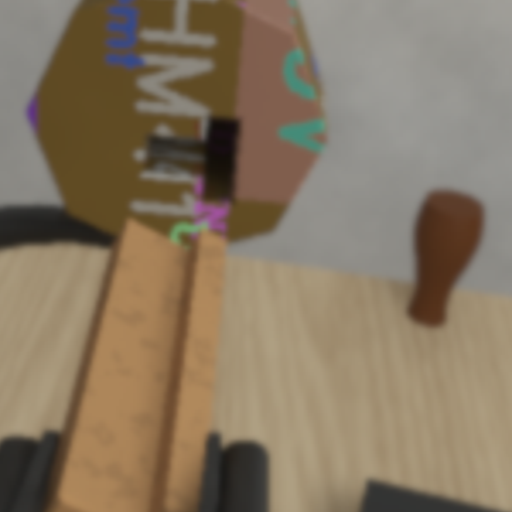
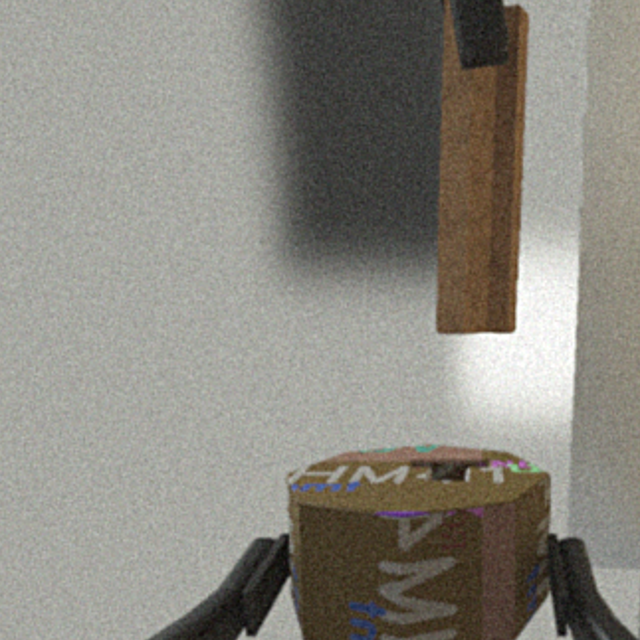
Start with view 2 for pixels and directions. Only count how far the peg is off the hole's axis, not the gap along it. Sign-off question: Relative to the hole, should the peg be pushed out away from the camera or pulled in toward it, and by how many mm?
Out away from the camera, 2 mm
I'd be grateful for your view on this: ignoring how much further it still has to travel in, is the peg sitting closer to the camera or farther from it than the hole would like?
closer
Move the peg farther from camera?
Yes
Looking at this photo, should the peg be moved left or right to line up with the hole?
It should be moved left.
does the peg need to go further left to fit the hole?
yes
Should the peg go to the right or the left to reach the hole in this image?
The left
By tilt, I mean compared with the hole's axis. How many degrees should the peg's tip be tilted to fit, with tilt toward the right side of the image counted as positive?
2.1°
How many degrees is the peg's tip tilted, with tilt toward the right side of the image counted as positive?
-2.1°
